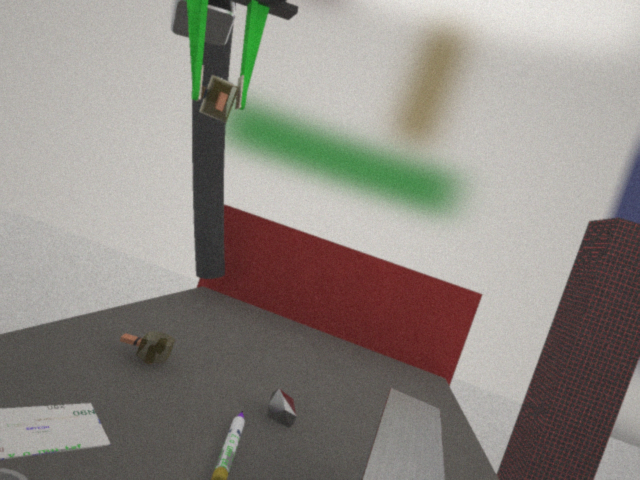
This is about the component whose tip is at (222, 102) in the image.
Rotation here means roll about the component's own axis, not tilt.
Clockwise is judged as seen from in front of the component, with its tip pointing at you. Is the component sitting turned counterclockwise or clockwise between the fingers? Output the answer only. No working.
Clockwise
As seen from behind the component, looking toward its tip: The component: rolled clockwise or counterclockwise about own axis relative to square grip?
Counterclockwise
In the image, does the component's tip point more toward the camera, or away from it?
Toward
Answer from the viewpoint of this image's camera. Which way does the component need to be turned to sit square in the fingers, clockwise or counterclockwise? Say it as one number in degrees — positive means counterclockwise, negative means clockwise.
11
